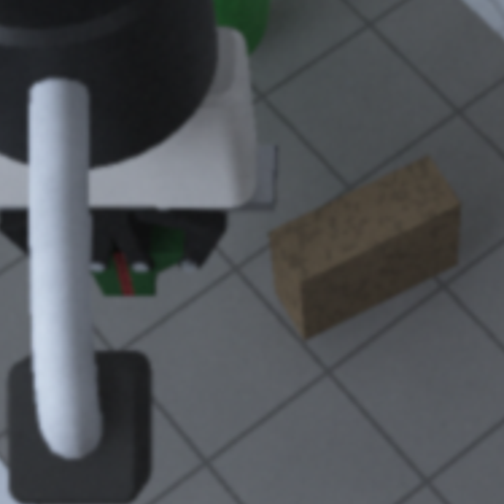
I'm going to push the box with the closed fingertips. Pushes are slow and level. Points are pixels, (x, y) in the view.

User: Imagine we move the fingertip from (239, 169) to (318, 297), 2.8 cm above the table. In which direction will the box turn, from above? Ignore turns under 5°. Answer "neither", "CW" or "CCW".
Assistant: CCW
